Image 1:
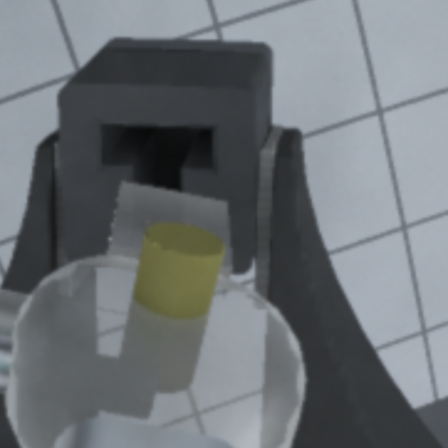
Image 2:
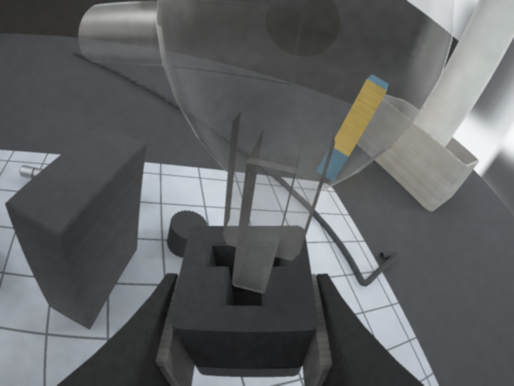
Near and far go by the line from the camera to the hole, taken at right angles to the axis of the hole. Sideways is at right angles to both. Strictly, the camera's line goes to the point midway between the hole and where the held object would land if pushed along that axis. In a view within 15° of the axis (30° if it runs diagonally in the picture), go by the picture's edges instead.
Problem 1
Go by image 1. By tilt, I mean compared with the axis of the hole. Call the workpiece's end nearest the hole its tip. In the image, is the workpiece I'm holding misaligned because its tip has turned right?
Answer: No

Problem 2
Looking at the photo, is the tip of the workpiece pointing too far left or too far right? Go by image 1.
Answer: It's pointing too far left.

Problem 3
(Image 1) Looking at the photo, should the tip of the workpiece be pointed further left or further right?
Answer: It should be pointed further right.

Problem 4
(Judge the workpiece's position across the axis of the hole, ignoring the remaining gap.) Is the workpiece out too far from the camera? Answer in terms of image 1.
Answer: Yes

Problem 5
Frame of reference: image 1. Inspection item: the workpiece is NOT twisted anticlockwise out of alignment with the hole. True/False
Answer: True

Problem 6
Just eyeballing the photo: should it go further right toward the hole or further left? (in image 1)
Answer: It should go further left.

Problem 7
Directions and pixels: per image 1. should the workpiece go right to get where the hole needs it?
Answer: no

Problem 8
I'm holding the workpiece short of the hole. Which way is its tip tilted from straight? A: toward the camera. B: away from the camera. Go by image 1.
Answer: B

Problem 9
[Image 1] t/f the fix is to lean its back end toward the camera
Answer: false

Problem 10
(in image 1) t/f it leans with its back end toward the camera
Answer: true
